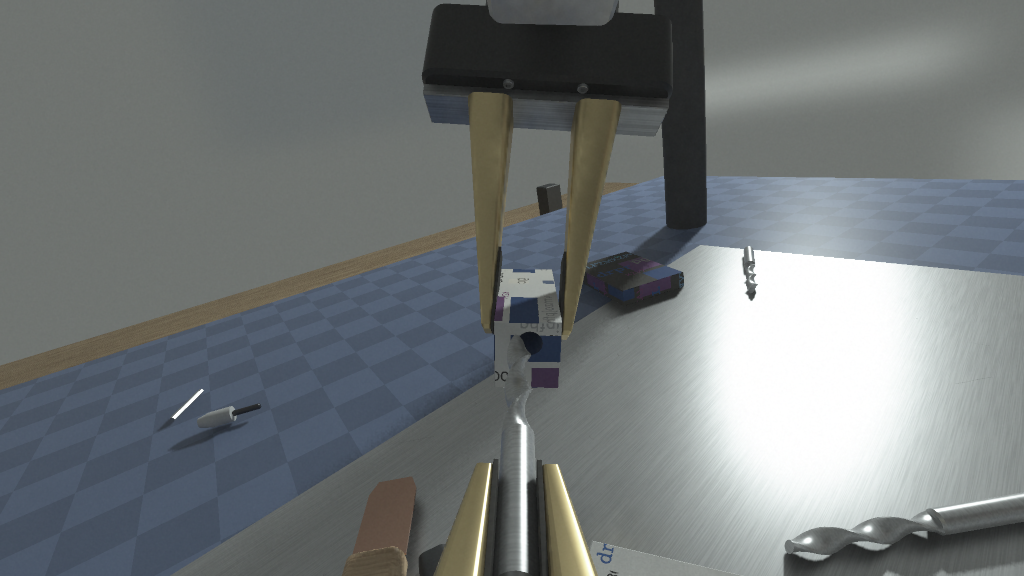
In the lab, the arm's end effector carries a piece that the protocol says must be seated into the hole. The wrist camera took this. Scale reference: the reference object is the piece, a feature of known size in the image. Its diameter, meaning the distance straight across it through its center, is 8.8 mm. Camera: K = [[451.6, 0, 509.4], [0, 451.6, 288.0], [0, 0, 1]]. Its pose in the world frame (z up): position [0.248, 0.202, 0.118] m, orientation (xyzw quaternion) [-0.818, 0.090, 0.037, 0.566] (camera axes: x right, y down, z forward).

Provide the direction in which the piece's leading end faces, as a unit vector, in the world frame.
[0.13, 0.99, -0.02]

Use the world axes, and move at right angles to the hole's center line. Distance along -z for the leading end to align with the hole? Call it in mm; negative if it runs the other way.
0.5

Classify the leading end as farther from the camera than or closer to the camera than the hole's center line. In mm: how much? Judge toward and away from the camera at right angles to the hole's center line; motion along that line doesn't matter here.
0.1 mm farther

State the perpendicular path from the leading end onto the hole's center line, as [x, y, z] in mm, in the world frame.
[4.0, -0.5, -0.5]

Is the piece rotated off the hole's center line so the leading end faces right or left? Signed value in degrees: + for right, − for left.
0

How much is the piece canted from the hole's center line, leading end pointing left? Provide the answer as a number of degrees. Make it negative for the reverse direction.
0
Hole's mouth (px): [529, 343]
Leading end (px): [519, 344]
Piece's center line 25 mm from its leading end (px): [518, 379]
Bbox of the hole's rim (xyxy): [516, 331, 542, 354]
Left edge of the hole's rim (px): [516, 343]
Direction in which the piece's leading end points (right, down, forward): [0.02, -0.34, 0.94]
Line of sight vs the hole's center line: 27°
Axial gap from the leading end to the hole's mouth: 0.6 mm
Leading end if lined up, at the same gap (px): [529, 344]
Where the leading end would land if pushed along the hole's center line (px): [519, 343]
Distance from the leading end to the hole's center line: 4.1 mm
